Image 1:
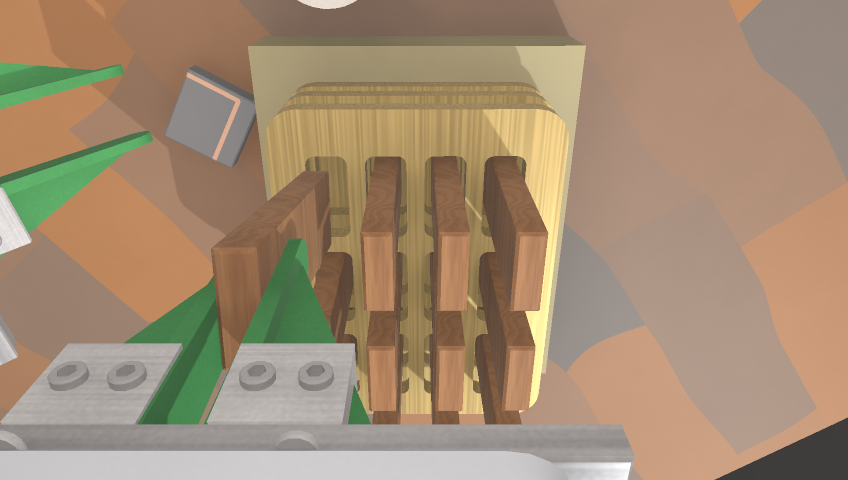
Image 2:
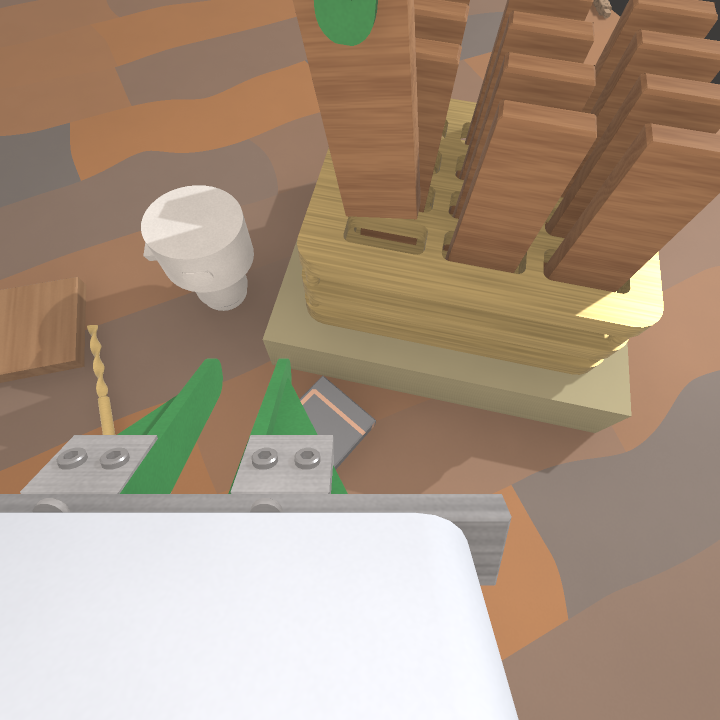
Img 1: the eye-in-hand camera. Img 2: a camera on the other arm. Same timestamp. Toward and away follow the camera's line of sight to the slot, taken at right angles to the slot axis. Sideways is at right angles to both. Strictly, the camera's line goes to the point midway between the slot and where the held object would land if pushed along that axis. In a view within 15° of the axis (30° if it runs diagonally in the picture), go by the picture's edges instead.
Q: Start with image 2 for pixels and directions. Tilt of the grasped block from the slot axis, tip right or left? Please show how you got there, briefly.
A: Tip at (383, 210)
30 mm back along its center line: (370, 123)
If it were straight, that would be at (393, 124)
The difference has a component of 22.3 px left
At about 3.91 px/mm, that's 22.3 / 3.91 = 5.7 mm
Its back end leans asin(5.7 / 30) = 11° that way, so its tip points right
So: Right
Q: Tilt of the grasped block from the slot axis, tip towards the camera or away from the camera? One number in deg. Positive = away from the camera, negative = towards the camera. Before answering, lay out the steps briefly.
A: Tip at (383, 210)
30 mm back along its center line: (370, 123)
If it were straight, that would be at (393, 124)
The difference has a component of 1.0 px away from the camera
At about 2.67 px/mm, that's 1.0 / 2.67 = 0.4 mm
Its back end leans asin(0.4 / 30) = 1° that way, so its tip points towards the camera
So: -1
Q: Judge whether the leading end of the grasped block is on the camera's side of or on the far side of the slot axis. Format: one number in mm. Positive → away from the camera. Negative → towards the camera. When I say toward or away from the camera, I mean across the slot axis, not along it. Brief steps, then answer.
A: Image 2: tip at (383, 210), slot at (385, 233)
Image 1: tip at (317, 207), slot at (328, 198)
Let g be the gap along the axis, d the offset away from image 2's camera, and s the offset to the right in image 2
s ≈ -1.9 mm
In image 2 it looks 6.8 mm out along the axis: 0.66 g + 0.75 d + 0.01 s = 6.8
In image 1 it looks -2.0 mm across the axis (right is positive): 0.89 d + 0.45 s = -2.0
Solving: g = 11.8 mm, d = -1.3 mm
So: -1.3
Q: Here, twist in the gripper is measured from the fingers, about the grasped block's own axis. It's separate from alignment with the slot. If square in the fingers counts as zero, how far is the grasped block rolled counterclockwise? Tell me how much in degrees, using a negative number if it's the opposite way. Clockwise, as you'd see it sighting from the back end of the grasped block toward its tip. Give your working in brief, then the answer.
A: Across its tip, its midline runs from (349, 209) to (417, 211)
Square in the fingers, that would run from (349, 209) to (417, 211)
So it's rolled about 0°
So: 0
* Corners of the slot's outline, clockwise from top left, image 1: (304, 156), (346, 156), (351, 236), (311, 237)
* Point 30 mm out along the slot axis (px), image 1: (314, 239)
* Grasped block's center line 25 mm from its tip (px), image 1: (302, 228)
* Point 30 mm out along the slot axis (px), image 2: (395, 160)
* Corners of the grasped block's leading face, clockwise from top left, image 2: (352, 201), (419, 203), (415, 220), (347, 217)
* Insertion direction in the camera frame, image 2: [-0.02, 0.41, 0.91]
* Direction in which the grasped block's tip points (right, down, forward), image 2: [0.17, 0.44, 0.88]
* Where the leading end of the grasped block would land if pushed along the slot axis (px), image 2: (380, 235)
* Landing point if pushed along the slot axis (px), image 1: (323, 193)
